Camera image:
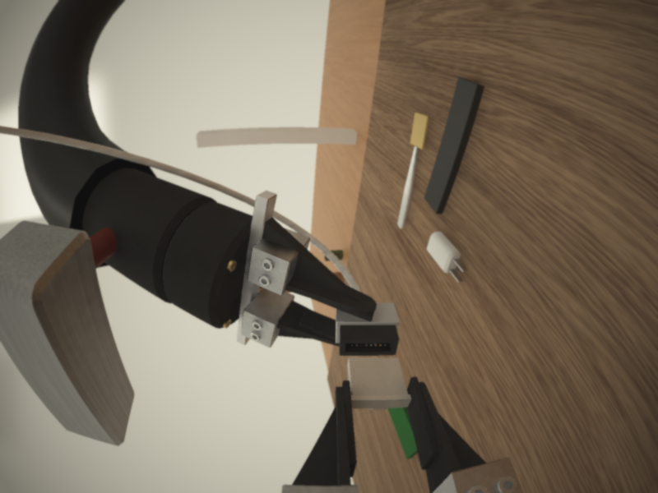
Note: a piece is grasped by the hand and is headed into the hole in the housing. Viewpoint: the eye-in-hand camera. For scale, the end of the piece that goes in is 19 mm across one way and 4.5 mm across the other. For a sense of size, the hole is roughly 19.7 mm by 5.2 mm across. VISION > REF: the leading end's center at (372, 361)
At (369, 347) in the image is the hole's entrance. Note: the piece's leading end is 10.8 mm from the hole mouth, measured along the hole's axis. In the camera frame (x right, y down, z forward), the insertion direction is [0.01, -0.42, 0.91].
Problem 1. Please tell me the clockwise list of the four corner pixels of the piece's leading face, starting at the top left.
(348, 356), (397, 357), (395, 364), (347, 364)
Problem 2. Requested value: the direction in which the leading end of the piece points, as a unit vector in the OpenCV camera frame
[-0.02, -0.42, 0.91]
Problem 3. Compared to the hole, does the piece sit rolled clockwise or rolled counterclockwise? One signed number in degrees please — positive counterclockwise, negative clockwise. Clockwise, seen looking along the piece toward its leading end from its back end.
-4.3
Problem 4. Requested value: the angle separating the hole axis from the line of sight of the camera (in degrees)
45.2°
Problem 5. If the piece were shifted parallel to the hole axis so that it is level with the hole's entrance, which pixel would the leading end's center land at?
(369, 341)
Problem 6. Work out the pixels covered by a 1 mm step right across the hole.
2.4
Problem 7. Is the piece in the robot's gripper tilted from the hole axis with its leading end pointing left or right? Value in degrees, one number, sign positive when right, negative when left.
-1.6
